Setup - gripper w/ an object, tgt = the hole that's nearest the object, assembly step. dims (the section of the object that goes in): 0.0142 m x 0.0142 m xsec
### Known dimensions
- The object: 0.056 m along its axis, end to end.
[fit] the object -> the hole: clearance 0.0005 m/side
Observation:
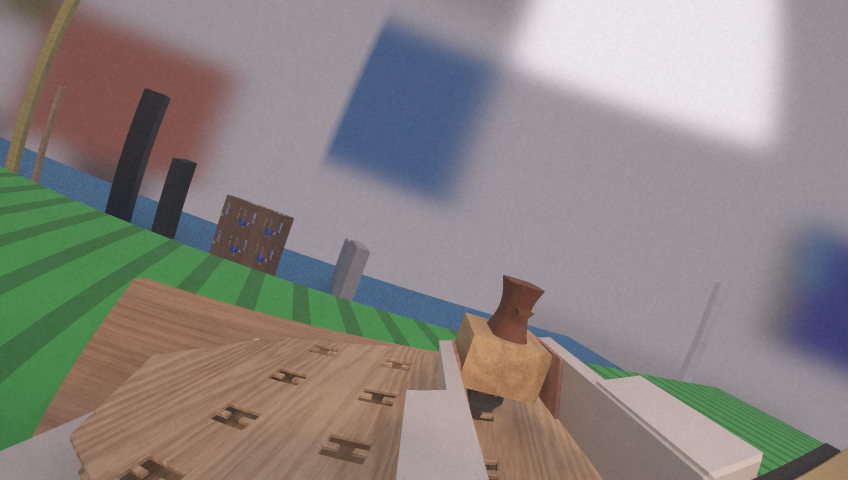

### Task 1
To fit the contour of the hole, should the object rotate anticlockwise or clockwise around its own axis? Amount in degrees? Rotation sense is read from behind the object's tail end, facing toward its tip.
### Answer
Clockwise, 7 degrees
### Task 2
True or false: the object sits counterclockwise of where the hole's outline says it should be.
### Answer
True.
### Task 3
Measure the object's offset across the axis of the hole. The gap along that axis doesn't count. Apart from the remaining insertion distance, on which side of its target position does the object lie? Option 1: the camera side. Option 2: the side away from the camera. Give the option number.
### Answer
1
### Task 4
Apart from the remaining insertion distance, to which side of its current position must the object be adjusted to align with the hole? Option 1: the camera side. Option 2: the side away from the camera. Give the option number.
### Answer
2
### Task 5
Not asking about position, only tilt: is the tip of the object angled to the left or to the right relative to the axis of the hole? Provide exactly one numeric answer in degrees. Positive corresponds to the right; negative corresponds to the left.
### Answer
-10
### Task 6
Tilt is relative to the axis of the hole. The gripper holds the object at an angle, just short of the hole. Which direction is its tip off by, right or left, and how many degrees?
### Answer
Left, 10 degrees
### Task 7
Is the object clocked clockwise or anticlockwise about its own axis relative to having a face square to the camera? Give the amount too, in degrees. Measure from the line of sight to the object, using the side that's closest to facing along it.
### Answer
Anticlockwise, 16 degrees
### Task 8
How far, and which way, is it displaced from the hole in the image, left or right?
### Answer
0.8 mm right
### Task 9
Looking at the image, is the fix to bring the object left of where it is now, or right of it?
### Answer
The fix is to bring it left.
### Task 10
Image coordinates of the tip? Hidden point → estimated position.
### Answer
(477,406)
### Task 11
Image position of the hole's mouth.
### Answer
(475,411)
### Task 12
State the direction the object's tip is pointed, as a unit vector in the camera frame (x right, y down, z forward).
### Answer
[-0.30, 0.95, 0.05]
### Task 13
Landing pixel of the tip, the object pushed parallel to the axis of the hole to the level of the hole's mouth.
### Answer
(476,416)
